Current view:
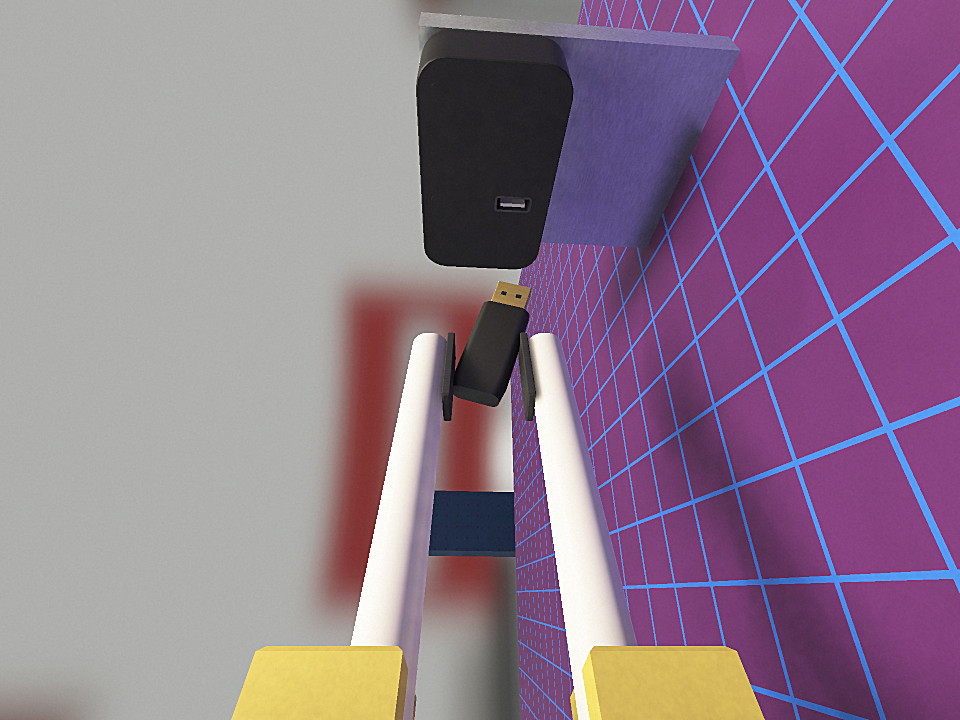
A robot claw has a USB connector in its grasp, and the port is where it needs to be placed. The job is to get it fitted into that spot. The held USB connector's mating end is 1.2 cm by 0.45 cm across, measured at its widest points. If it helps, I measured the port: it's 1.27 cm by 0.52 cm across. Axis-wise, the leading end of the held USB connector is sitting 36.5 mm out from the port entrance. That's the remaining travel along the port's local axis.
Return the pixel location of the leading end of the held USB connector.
(514, 288)

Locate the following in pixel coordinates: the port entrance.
(512, 204)

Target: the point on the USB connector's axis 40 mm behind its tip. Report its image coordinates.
(482, 375)

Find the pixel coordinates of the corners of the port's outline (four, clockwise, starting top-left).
(497, 197), (530, 199), (527, 211), (496, 209)

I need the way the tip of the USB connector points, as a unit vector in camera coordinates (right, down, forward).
[0.30, -0.77, 0.57]

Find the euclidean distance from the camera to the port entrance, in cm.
18.1 cm

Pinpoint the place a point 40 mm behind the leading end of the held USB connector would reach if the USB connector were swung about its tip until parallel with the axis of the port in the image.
(520, 382)

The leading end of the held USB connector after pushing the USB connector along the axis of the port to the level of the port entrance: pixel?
(510, 224)

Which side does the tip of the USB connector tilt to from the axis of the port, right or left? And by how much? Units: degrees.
right, 17 deg

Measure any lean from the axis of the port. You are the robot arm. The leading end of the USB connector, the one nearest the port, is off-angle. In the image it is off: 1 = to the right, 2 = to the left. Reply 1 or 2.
1

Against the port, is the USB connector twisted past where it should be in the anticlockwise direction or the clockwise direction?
anticlockwise

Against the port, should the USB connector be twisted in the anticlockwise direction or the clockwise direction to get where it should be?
clockwise

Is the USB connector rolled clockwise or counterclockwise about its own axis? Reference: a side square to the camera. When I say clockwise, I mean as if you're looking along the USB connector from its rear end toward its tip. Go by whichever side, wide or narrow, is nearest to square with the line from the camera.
counterclockwise

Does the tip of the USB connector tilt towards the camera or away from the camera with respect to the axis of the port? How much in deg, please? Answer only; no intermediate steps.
away, 3 deg

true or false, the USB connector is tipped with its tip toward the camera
false

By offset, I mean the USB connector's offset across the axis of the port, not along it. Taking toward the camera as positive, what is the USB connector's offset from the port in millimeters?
-9.1 mm
